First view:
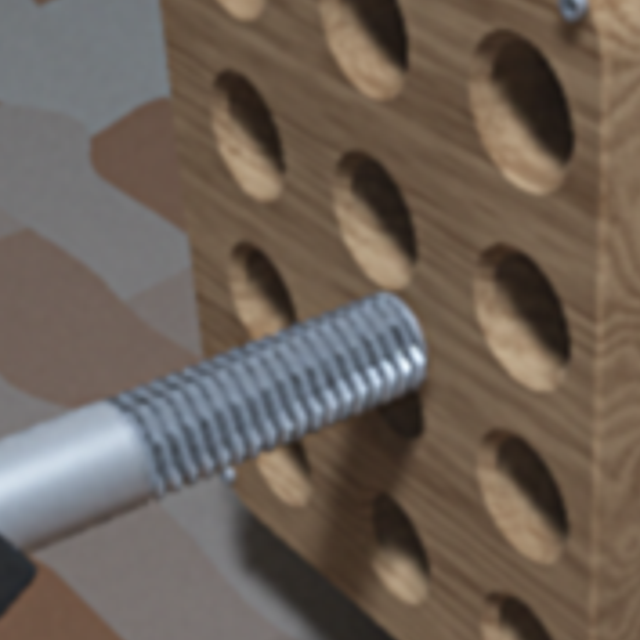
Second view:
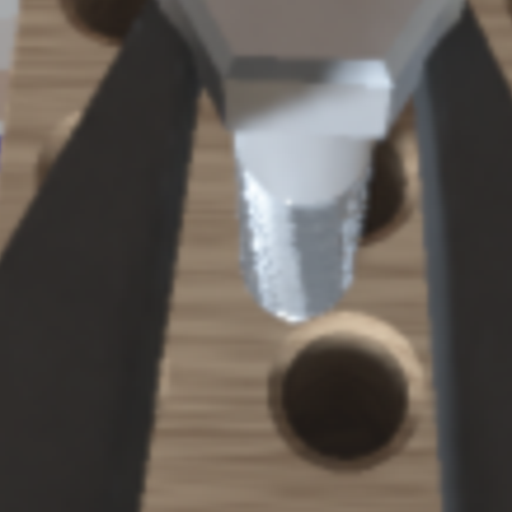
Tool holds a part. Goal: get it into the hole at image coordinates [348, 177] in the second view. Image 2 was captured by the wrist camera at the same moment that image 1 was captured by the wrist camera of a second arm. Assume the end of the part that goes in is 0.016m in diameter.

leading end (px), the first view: (398, 340)
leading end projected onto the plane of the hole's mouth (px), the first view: (406, 336)
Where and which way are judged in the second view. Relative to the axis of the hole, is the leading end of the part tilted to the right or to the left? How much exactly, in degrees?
0°
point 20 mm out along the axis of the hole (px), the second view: (354, 123)
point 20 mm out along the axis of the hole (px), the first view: (276, 439)
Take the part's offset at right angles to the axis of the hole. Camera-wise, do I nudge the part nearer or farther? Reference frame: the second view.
farther
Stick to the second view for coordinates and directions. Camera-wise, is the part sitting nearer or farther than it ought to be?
nearer
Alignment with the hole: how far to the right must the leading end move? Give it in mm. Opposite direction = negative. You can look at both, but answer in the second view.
6.2
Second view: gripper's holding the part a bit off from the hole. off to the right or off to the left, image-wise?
to the left
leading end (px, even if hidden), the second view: (297, 265)
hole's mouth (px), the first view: (383, 392)
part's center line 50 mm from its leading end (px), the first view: (100, 462)
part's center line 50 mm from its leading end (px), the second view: (304, 129)
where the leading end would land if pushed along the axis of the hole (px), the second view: (297, 268)
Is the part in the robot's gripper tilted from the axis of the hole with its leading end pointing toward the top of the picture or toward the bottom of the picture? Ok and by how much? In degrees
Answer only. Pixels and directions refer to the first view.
0°
